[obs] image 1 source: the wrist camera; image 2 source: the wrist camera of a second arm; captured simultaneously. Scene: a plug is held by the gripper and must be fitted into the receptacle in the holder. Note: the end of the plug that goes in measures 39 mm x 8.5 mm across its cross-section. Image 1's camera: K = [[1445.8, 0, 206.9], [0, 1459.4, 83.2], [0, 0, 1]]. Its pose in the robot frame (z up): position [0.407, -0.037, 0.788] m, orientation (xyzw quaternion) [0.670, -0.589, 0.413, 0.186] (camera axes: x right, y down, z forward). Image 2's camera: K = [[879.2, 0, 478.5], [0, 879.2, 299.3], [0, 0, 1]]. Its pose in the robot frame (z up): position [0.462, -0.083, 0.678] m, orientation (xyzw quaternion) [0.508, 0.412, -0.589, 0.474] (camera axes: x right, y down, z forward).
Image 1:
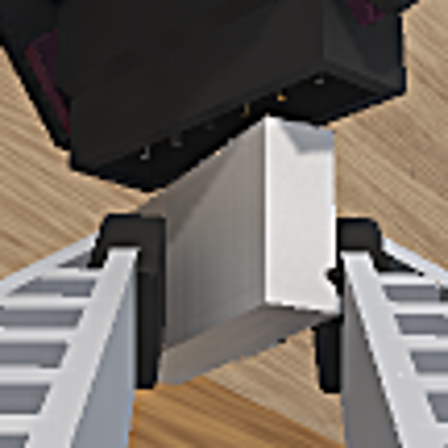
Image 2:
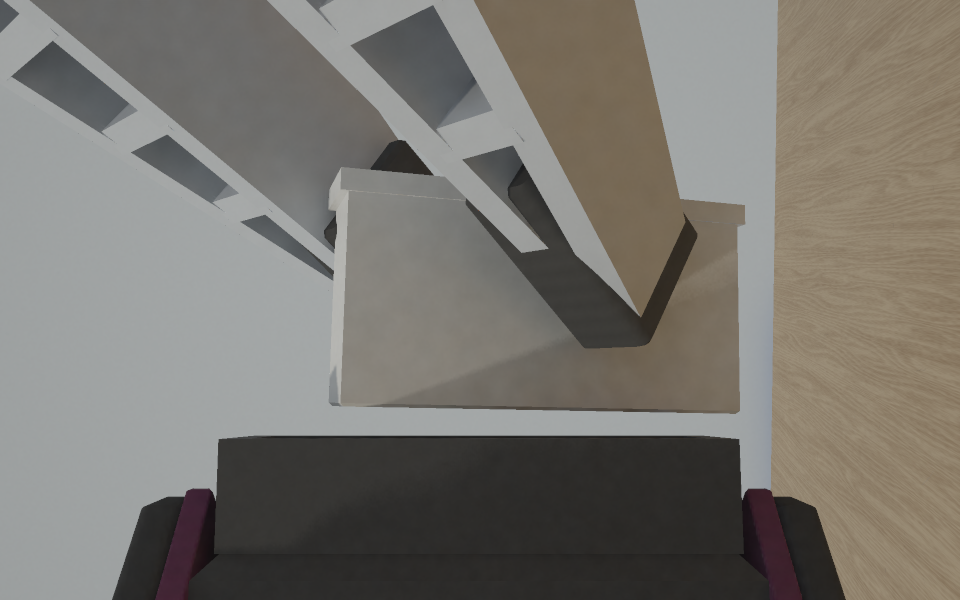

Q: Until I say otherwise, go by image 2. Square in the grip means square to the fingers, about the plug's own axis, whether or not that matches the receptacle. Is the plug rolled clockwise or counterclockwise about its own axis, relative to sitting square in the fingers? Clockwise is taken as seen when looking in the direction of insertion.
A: clockwise
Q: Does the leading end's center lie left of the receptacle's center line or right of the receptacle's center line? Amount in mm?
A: right, 5 mm
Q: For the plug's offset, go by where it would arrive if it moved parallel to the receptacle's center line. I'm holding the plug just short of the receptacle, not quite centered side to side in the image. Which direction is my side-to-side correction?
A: Leftward.
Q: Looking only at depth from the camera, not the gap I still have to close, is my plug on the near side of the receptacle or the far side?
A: It's on the far side.
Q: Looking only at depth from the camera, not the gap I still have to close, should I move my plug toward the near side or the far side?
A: Toward the near side.
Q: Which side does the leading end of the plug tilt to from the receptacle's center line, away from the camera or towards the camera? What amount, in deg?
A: away, 1°
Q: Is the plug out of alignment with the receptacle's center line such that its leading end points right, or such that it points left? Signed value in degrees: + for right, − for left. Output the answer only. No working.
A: -1
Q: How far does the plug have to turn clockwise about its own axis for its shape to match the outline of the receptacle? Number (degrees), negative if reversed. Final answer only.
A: 16
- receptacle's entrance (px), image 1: (227, 133)
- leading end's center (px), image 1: (221, 175)
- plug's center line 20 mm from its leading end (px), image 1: (217, 340)
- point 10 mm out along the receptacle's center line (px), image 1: (227, 216)
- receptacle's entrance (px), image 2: (478, 437)
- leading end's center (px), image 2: (537, 409)
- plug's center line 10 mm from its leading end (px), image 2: (538, 306)
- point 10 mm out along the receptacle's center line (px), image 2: (478, 327)
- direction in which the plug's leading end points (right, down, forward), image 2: [-0.02, 0.99, -0.12]
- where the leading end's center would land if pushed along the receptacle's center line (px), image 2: (537, 435)
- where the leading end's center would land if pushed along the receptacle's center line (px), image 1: (221, 156)
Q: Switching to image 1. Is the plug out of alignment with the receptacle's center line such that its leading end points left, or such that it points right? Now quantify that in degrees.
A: right, 1°
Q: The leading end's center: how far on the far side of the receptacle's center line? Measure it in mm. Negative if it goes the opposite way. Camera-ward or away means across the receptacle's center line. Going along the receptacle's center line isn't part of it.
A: 7
